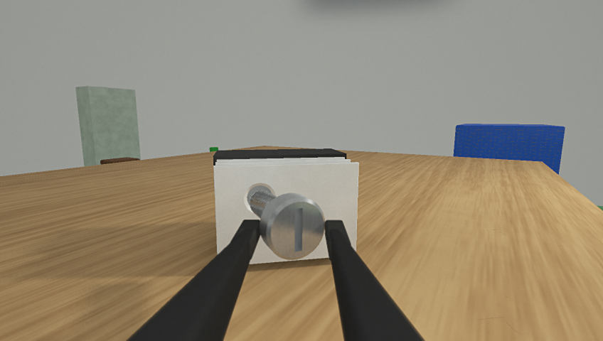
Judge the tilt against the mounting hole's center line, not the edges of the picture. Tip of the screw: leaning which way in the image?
Left
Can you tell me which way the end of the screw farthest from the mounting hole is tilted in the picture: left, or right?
Right
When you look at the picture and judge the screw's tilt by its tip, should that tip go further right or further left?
The tip should go further right.
